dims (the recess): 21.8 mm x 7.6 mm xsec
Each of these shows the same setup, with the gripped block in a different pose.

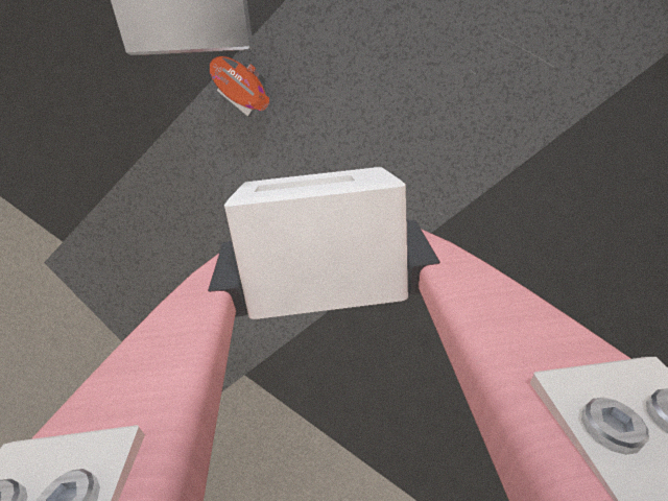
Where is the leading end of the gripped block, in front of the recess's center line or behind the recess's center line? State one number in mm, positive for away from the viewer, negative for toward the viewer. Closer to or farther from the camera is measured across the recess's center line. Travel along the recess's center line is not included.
-1.6
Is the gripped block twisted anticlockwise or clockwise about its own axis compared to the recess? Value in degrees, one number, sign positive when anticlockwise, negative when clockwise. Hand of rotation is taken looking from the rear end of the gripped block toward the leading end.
1
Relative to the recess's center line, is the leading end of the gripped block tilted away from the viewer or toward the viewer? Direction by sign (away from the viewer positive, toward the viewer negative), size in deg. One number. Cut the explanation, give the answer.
9
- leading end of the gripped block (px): (194, 52)
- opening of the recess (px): (304, 183)

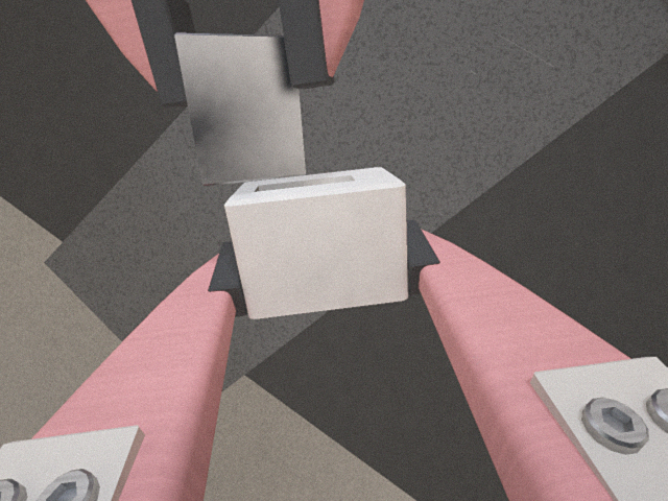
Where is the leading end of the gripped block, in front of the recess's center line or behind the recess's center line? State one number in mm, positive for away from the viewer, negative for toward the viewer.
-1.3
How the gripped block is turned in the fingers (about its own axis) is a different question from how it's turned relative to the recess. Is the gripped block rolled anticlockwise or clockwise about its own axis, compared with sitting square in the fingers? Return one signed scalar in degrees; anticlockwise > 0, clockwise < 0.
30
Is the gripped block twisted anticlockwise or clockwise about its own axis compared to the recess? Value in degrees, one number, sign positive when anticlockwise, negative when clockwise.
16
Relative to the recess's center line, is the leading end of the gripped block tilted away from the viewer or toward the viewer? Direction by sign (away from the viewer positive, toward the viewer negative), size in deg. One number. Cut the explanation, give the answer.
-2
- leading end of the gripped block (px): (254, 178)
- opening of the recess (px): (304, 183)

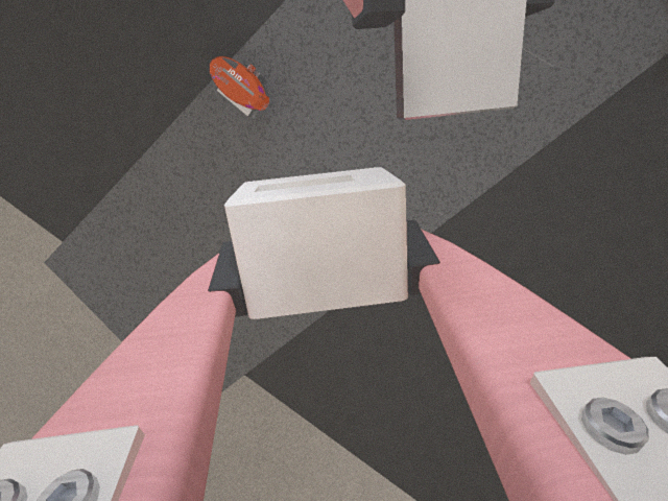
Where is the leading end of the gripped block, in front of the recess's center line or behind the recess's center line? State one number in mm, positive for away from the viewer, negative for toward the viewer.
-1.8
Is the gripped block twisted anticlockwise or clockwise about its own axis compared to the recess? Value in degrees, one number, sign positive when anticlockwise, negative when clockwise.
-2
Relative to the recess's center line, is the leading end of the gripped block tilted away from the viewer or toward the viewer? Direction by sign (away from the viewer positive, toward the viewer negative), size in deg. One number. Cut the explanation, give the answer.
0
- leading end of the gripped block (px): (453, 114)
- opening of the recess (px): (304, 183)

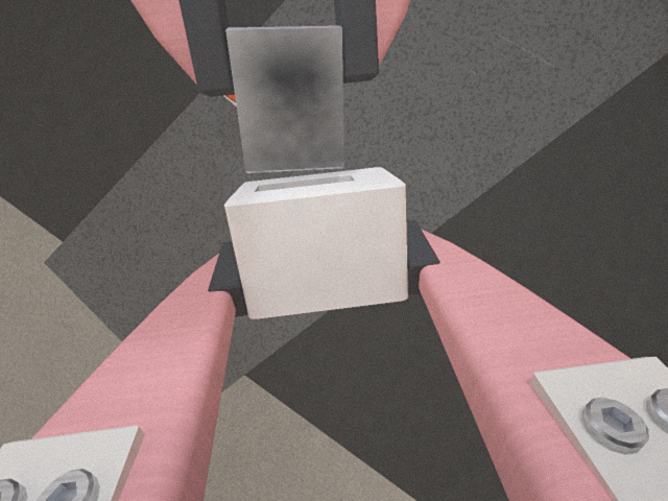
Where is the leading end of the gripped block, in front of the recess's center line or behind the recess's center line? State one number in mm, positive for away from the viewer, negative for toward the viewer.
1.0
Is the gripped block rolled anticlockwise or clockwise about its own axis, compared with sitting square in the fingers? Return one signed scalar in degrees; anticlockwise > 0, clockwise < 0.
0
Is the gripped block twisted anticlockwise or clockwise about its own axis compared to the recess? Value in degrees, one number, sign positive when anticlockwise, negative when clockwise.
1
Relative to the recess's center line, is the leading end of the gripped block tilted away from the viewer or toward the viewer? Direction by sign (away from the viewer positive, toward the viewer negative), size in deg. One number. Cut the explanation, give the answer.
4
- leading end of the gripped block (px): (295, 167)
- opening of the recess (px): (304, 183)

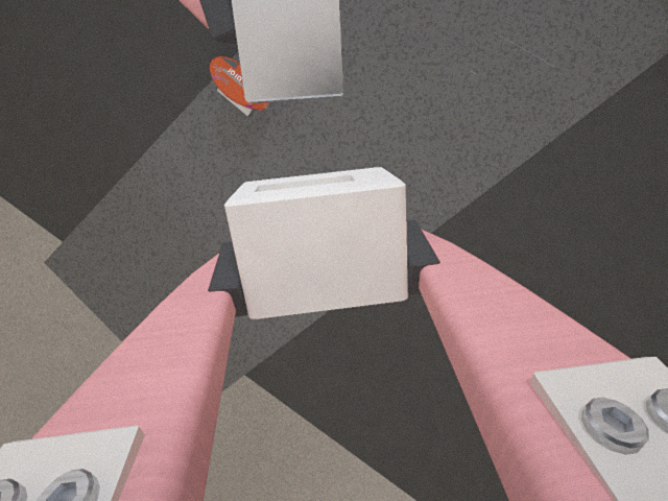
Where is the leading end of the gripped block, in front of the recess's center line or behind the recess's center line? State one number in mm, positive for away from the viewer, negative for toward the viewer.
6.2
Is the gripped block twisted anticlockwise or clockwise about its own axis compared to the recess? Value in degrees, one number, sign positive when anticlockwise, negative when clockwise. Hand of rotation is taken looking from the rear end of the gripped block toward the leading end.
-6
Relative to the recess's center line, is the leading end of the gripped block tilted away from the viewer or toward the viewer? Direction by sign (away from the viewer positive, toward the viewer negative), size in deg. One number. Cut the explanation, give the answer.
-1
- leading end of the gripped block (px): (296, 99)
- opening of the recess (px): (304, 183)

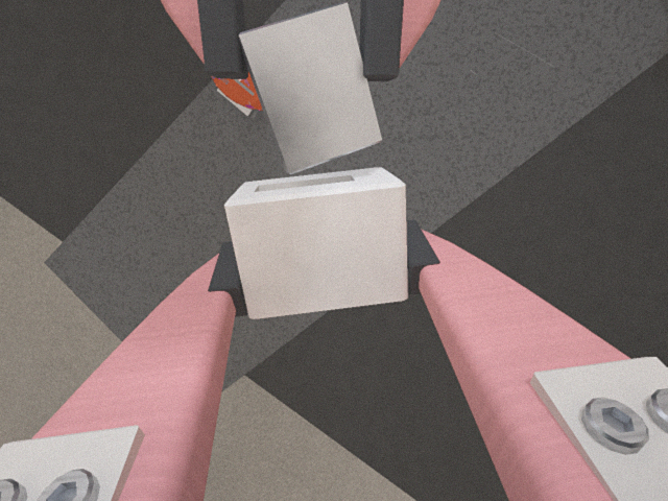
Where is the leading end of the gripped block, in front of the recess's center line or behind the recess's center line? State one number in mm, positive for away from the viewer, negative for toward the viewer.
-0.7
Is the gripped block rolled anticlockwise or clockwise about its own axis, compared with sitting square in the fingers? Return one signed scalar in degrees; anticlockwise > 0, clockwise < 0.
11
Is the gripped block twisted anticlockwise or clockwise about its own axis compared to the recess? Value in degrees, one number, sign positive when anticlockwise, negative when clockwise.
11
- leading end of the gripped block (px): (333, 157)
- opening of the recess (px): (304, 183)
